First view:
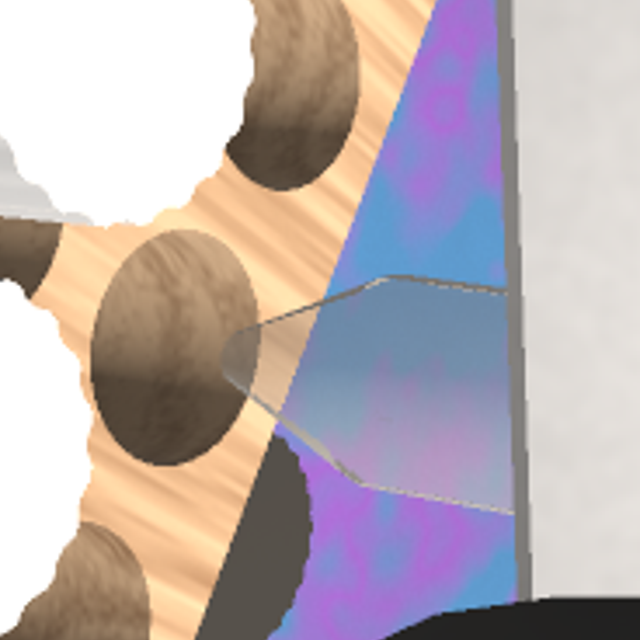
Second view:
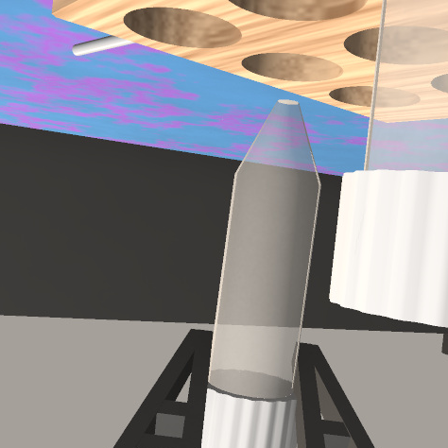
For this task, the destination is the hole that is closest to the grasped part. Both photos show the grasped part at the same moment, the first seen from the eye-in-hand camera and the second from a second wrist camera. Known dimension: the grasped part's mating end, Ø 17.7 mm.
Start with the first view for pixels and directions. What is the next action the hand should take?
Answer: It's lined up and straight, so push it straight in.
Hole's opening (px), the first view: (179, 347)
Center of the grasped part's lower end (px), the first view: (238, 357)
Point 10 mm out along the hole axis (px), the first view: (268, 360)
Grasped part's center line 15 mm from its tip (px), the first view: (380, 379)
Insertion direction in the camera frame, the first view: [-0.88, -0.10, 0.47]
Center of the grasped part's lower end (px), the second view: (288, 102)
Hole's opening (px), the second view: (291, 68)
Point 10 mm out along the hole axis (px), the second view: (286, 117)
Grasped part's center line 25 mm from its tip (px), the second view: (271, 224)
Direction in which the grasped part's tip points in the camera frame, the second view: [0.13, -0.99, -0.01]
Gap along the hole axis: 0.70 cm
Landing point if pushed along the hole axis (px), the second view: (292, 67)
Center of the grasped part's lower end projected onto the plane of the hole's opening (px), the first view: (177, 348)
